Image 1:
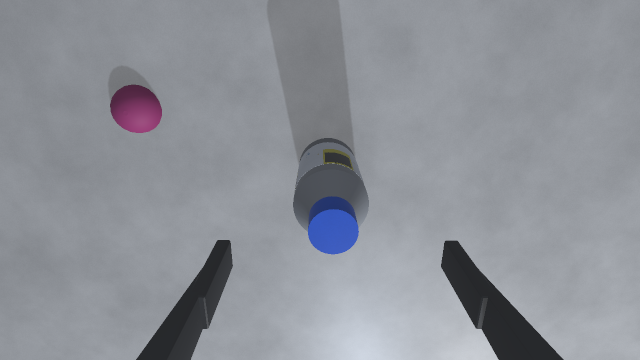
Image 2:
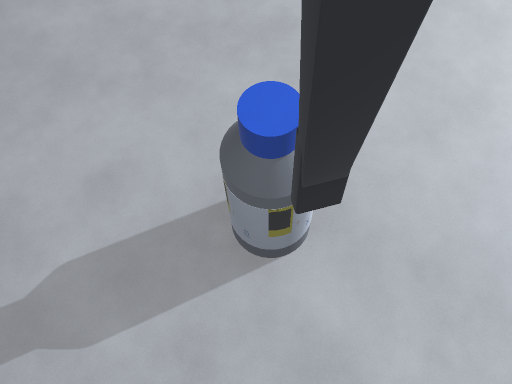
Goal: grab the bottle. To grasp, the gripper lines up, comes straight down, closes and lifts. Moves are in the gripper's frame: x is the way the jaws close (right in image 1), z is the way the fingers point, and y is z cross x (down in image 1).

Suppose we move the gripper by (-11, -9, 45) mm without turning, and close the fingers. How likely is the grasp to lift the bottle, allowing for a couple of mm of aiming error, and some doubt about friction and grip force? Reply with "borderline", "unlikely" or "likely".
borderline
